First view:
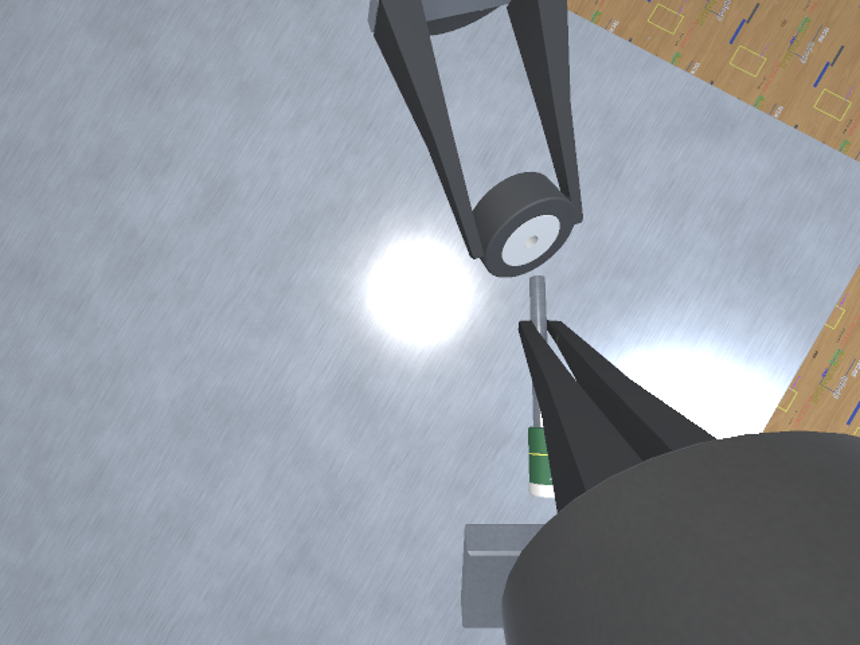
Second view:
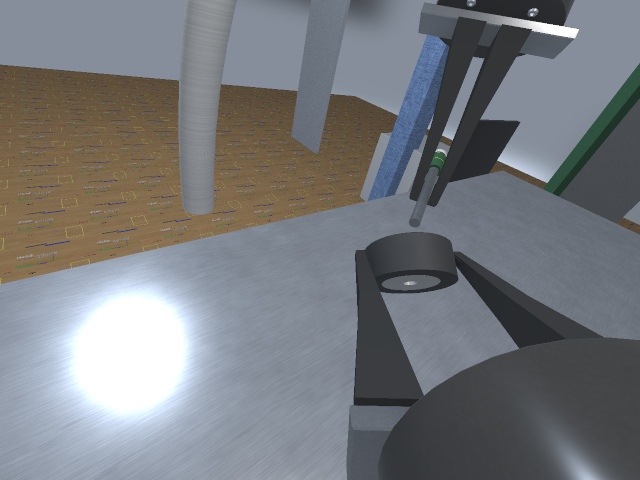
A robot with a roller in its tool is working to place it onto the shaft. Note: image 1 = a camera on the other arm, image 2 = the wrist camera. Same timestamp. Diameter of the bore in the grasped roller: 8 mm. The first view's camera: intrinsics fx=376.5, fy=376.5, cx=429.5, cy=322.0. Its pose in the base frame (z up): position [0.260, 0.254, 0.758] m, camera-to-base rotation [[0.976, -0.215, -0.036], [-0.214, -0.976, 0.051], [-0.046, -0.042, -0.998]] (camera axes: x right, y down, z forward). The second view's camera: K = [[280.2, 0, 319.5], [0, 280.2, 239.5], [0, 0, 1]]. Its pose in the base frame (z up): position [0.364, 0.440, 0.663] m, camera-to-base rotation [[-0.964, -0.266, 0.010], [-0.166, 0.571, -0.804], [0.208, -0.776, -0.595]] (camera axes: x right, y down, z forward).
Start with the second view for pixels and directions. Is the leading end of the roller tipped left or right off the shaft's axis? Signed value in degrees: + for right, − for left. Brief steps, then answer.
Leading end at [406, 249]
20 mm back along its center line: [410, 280]
If it were straight, that would be at [397, 272]
The difference has a component of 14.4 px right
At about 1.78 px/mm, that's 14.4 / 1.78 = 8.1 mm
Its tail end leans asin(8.1 / 20) = 24° that way, so its leading end points left
So: -24
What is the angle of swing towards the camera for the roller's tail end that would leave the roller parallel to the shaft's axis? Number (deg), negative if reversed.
21
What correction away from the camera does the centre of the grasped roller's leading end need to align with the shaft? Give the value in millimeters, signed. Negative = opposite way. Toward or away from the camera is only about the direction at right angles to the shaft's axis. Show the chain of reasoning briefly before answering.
The second view: leading end at [406, 249], shaft at [414, 223]
The first view: leading end at [531, 242], shaft at [537, 278]
Let g be the gap along the axis, d the offset away from the second view's camera, and s the offset to the right in the second view
s ≈ 1.0 mm
In the second view it looks 17.1 mm out along the axis: 0.64 g + 0.76 d = 17.1
In the first view it looks 18.6 mm out along the axis: 0.93 g - 0.35 d + 0.13 s = 18.6
Solving: g = 21.5 mm, d = 4.4 mm
So: -4.4
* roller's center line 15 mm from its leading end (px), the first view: [516, 223]
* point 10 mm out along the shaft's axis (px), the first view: [536, 259]
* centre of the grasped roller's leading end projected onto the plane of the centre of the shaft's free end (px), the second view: [414, 228]
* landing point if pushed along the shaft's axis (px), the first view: [532, 281]
